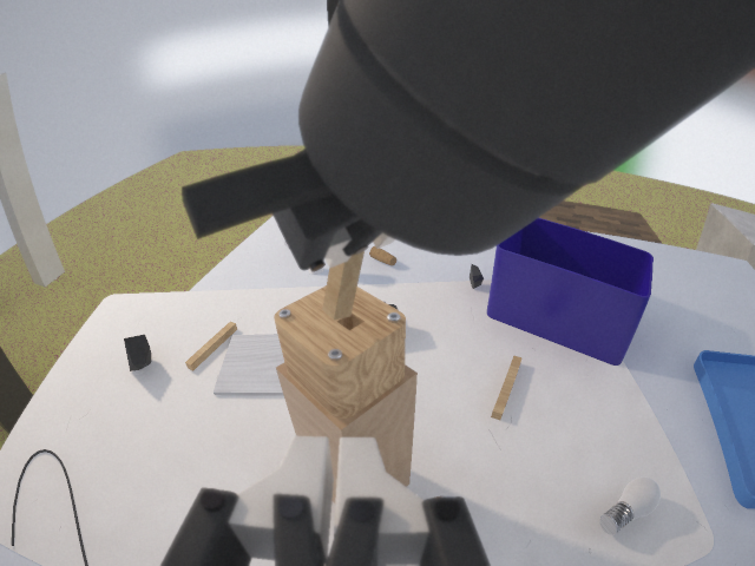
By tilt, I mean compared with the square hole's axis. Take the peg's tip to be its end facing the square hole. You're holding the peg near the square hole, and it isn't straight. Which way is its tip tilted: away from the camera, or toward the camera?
toward
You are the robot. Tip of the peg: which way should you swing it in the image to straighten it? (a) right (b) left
a
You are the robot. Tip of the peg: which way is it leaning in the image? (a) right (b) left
b
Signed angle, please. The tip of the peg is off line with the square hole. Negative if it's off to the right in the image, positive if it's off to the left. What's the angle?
15°
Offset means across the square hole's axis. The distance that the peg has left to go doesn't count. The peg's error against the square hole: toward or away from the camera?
Toward
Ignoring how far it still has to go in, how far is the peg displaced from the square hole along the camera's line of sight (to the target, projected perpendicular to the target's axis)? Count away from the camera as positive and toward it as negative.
-4.8 mm
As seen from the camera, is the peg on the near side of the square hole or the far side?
near
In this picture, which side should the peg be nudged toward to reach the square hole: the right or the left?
It should be nudged toward the right.
